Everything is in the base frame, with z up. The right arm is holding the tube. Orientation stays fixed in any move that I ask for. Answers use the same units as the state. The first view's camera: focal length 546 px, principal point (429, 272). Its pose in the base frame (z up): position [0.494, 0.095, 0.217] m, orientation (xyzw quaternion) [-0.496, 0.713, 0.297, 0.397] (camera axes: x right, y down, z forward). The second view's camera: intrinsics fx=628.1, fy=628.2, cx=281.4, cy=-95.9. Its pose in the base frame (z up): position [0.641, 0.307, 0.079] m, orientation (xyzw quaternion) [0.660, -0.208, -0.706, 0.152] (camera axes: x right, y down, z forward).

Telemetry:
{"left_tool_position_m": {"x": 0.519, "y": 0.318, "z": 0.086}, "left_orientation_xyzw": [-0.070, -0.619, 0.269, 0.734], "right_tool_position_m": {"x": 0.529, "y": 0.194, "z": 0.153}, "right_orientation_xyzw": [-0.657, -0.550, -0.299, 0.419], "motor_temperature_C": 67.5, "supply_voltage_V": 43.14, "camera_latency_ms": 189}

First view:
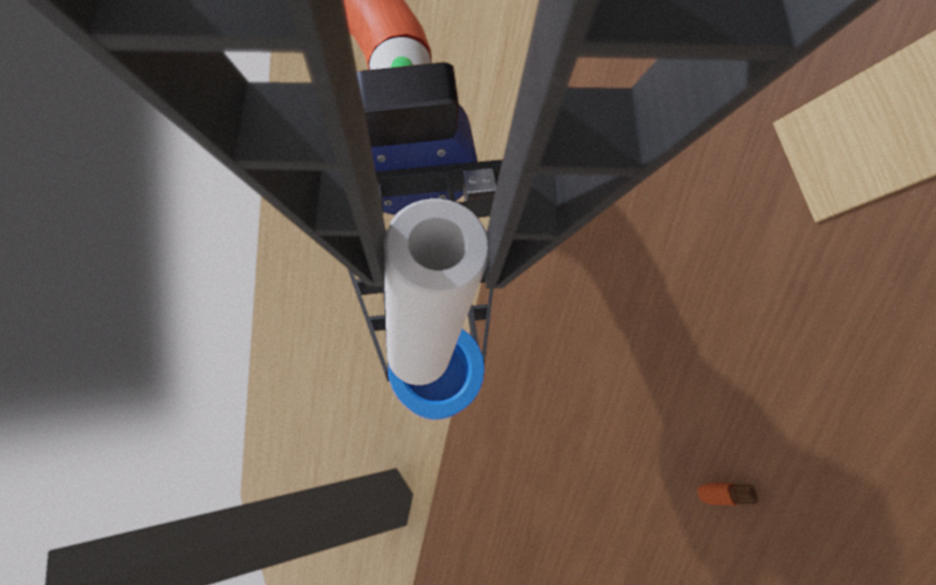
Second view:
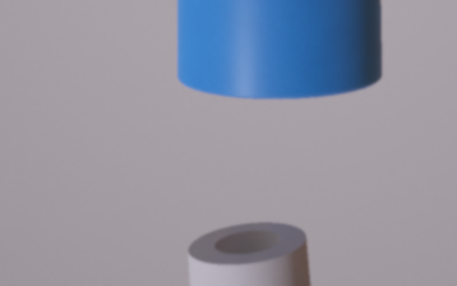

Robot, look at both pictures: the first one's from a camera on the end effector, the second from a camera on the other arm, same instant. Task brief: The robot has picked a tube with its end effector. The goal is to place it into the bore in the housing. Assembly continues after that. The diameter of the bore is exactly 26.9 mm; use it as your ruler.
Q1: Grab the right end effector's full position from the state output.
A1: {"x": 0.529, "y": 0.194, "z": 0.153}
